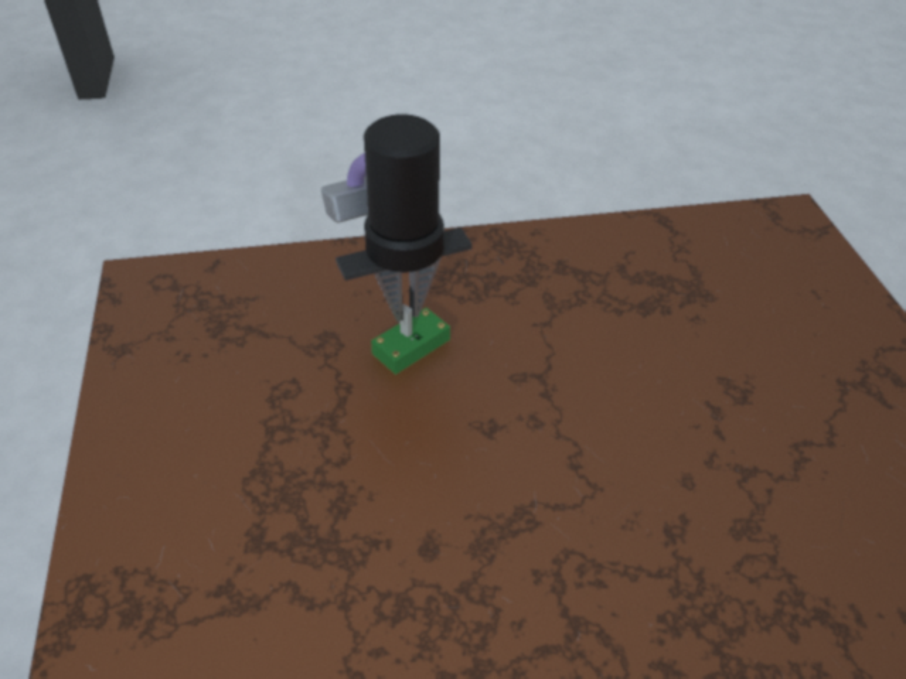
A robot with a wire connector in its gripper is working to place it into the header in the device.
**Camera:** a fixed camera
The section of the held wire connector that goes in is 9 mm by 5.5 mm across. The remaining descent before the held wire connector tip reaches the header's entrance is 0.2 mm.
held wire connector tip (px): (406, 332)
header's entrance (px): (417, 335)
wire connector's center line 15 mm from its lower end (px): (406, 320)
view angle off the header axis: 44°
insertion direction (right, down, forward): [-0.02, 0.69, 0.72]
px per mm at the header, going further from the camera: 0.9
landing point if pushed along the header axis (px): (406, 333)
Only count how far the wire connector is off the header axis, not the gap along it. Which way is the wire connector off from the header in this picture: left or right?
left
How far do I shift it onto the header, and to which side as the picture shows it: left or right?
9 mm to the right
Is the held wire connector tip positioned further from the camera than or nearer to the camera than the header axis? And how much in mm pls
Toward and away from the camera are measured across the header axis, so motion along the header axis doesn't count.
4 mm further
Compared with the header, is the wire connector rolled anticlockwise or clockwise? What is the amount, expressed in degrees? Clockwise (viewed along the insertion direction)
Unclear from this view: probably between 26° clockwise and 17° anticlockwise. A closer look or another angle would help.
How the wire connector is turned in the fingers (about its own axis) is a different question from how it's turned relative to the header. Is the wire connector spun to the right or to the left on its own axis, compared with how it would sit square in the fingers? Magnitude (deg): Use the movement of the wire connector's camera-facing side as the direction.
Hard to tell from this view: probably between 19° right and 62° right. I'd look again from closer, or from another side.
